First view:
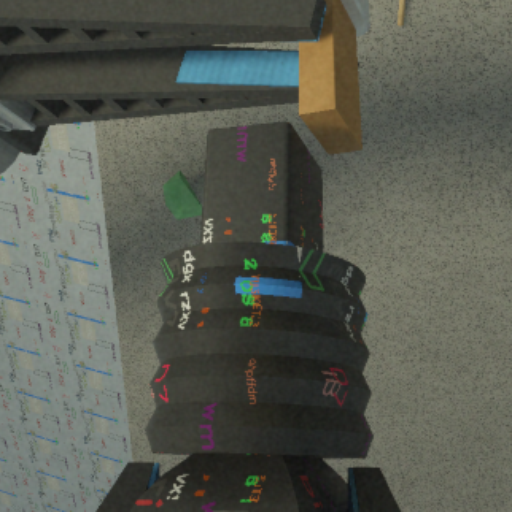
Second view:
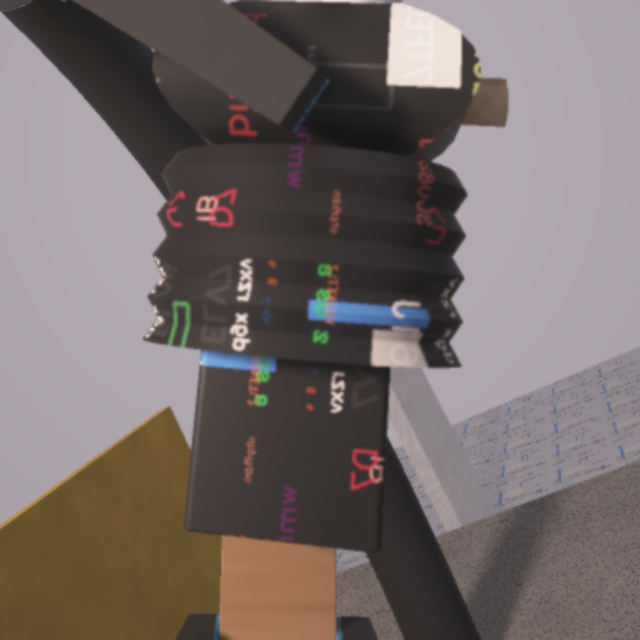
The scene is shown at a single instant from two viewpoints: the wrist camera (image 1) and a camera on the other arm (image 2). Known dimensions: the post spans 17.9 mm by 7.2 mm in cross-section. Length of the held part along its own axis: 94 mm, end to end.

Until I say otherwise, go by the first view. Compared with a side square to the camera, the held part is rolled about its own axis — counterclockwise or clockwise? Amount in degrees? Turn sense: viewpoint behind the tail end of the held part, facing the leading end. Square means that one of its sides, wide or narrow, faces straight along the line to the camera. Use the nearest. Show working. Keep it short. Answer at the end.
Across its leading end, its midline runs from (229, 155) to (307, 147)
Square to the camera, that would run from (227, 150) to (309, 152)
So it's rolled about 17° counterclockwise
So: Counterclockwise, 17 degrees
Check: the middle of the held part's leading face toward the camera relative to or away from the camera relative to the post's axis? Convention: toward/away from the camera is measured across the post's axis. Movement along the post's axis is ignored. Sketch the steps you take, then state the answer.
The first view: leading end at (268, 151), post at (332, 133)
The second view: leading end at (286, 525), post at (280, 510)
Let g be the gap along the axis, d the offset away from the first view's camera, and s the offset to the right in the first view
s ≈ -12.5 mm
In the first view it looks 3.4 mm out along the axis: 0.89 g + 0.46 d + 0.02 s = 3.4
In the second view it looks 1.0 mm across the axis (right is positive): 0.93 d + 0.37 s = 1.0
Solving: g = 1.0 mm, d = 6.0 mm
So: Away
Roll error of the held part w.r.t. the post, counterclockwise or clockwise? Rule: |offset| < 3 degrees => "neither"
Clockwise
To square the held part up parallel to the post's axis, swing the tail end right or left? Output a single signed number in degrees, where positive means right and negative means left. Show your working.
Leading end at (268, 151)
50 mm back along its center line: (262, 436)
If it were straight, that would be at (260, 434)
The difference has a component of 1.1 px right
At about 6.16 px/mm, that's 1.1 / 6.16 = 0.2 mm
Its tail end leans asin(0.2 / 50) = 0° that way
So: 0
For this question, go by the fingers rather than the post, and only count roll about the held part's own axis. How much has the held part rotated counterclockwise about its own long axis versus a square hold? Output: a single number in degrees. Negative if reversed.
+16
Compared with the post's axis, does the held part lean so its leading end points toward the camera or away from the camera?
Toward
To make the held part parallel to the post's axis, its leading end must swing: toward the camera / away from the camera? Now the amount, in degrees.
Away, 4 degrees
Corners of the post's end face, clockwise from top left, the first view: (298, 114), (335, 108), (362, 149), (328, 154)
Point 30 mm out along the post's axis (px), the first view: (336, 291)
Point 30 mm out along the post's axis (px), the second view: (283, 320)
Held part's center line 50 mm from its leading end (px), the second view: (312, 184)
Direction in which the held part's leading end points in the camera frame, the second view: [-0.08, 0.98, -0.20]
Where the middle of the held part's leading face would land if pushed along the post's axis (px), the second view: (286, 534)
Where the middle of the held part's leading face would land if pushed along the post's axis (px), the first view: (268, 146)
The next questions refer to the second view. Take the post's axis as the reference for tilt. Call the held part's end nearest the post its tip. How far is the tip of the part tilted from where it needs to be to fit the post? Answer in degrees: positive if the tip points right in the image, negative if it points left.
-4°
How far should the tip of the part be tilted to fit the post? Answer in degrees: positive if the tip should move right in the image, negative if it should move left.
+4°
